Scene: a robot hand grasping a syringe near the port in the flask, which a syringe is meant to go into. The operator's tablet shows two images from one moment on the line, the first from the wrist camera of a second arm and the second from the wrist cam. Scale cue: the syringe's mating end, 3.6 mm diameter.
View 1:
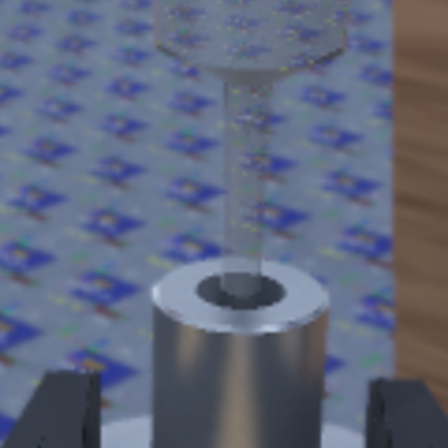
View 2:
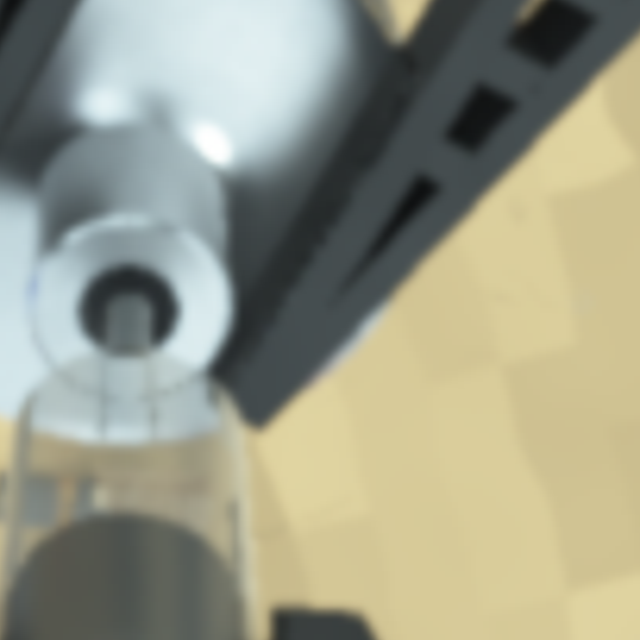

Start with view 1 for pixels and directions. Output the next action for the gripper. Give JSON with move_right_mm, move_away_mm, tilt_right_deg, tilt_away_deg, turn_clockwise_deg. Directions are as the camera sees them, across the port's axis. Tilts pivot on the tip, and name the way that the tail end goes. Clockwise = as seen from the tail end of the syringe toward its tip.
{"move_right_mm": 0.0, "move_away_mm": 0.0, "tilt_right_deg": 0, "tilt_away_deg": 0, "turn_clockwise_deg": 0}
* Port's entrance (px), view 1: [240, 290]
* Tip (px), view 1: [240, 288]
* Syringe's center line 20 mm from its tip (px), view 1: [249, 38]
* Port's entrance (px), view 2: [128, 312]
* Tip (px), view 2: [128, 312]
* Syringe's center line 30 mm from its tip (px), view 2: [126, 538]
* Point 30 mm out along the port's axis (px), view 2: [126, 537]
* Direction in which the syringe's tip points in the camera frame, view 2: [0.05, -0.40, 0.92]
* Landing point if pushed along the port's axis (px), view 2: [128, 312]
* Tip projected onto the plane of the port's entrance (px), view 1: [240, 290]
